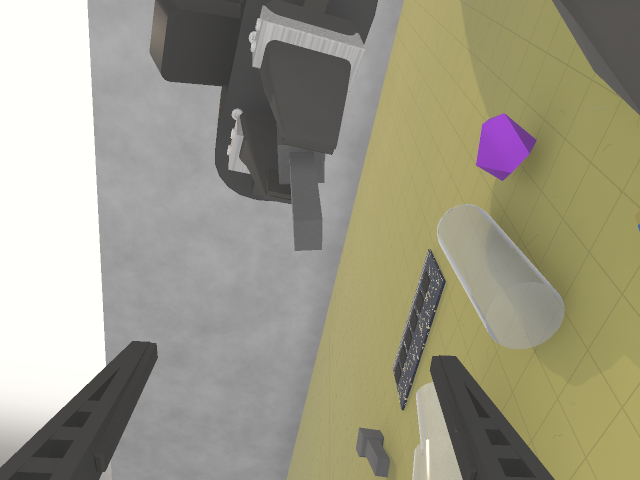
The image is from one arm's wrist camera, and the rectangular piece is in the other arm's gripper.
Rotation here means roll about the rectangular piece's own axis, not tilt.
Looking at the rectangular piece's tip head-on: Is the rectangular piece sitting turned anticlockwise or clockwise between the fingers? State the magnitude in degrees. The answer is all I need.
17 deg anticlockwise
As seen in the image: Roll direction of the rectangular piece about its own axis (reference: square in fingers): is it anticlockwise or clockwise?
Anticlockwise
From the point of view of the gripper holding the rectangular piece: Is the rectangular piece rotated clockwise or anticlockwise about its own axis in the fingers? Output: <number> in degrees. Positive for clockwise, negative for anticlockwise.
+17
